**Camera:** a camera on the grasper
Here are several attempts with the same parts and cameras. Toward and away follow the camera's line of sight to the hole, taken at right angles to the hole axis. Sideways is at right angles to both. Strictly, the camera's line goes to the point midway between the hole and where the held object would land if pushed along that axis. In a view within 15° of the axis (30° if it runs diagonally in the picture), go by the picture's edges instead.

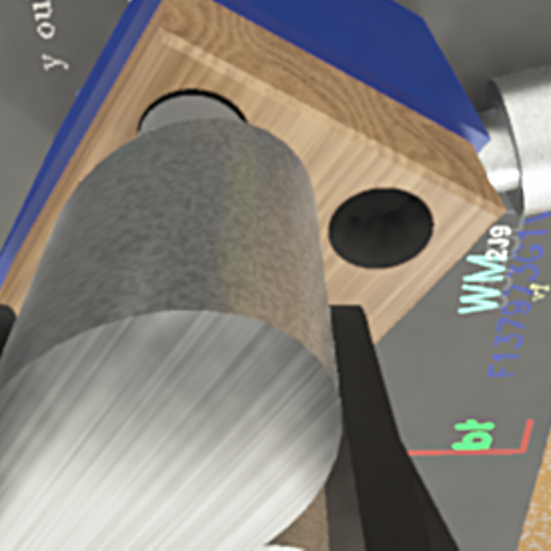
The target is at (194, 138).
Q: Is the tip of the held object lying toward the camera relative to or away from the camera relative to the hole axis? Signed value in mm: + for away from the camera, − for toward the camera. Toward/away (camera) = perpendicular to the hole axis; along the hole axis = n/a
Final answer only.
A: 0.0

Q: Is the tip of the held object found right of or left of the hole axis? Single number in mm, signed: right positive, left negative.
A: 0.0
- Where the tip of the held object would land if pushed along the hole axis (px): (194, 138)

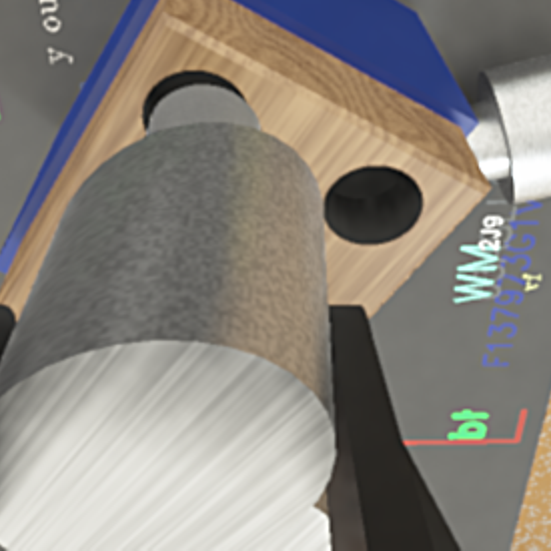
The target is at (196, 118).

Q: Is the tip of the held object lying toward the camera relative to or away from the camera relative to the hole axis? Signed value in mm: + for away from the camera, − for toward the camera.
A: -3.8

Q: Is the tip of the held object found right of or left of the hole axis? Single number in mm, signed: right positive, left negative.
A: 2.3
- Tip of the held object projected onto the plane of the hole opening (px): (209, 103)

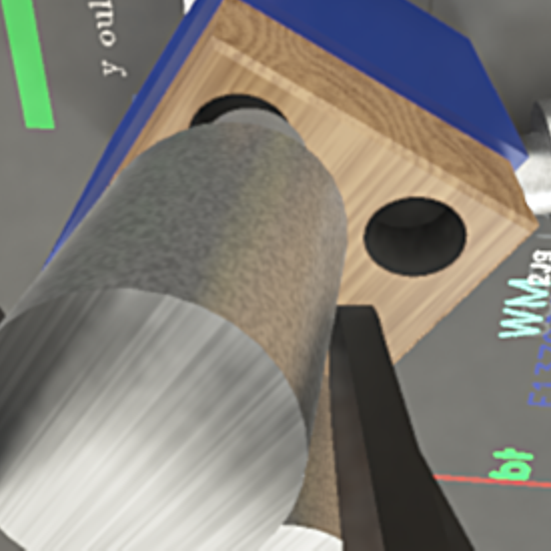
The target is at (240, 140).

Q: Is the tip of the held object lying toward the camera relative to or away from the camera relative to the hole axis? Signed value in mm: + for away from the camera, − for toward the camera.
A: -3.5

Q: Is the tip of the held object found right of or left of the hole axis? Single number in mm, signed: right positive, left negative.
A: 3.8
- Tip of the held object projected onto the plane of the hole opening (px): (260, 129)

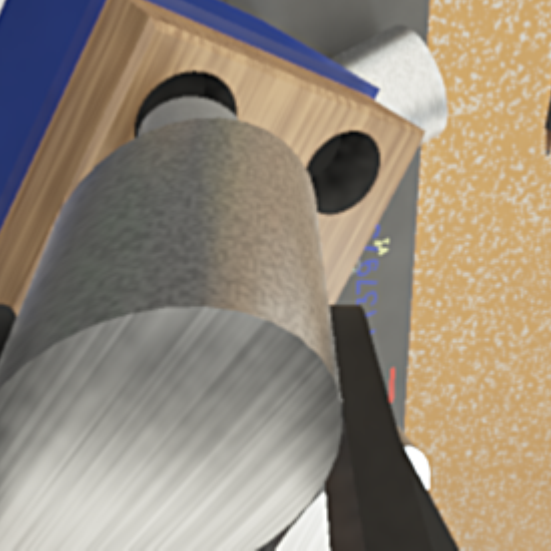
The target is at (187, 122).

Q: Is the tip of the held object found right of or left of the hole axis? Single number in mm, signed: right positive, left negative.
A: -1.8
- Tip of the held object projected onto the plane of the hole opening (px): (180, 128)

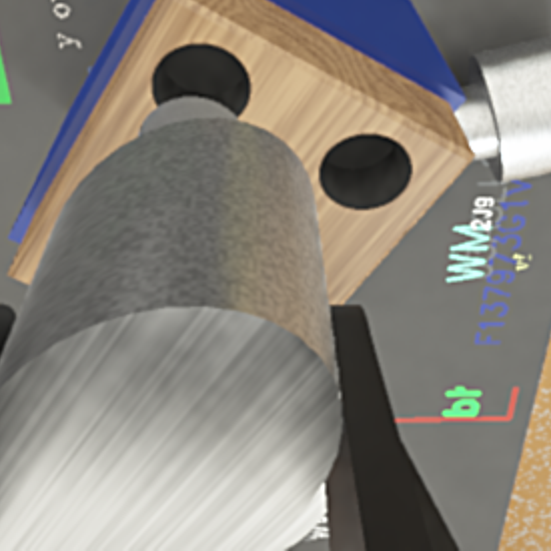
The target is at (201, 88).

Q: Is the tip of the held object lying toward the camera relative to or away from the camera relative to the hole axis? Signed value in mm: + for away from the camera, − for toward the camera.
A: 0.0

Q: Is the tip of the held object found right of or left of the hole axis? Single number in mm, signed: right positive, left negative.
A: 0.0
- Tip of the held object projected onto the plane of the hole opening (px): (201, 88)

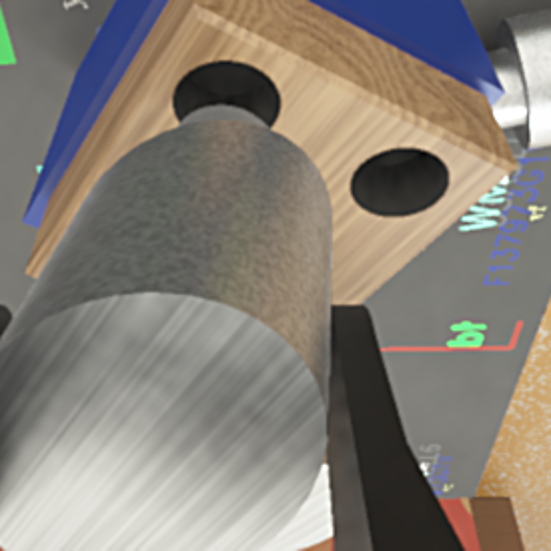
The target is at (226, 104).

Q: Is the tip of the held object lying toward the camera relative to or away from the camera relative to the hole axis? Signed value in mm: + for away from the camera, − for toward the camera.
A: 3.2

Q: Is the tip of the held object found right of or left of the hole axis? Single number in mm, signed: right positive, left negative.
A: 0.2
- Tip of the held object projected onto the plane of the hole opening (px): (227, 116)

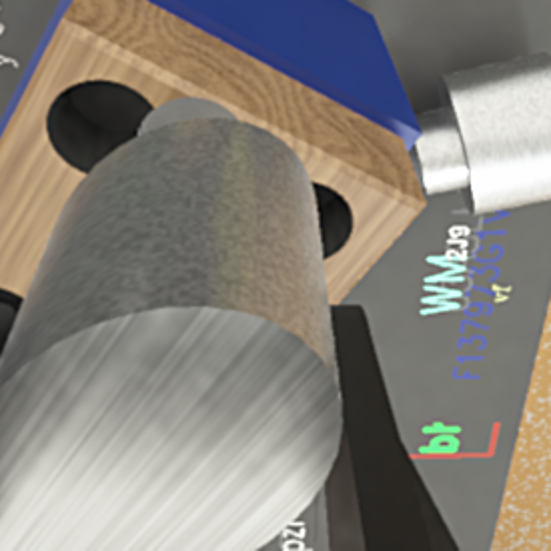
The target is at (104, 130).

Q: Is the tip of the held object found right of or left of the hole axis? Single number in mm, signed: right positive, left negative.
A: 17.2
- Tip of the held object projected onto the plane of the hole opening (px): (193, 142)
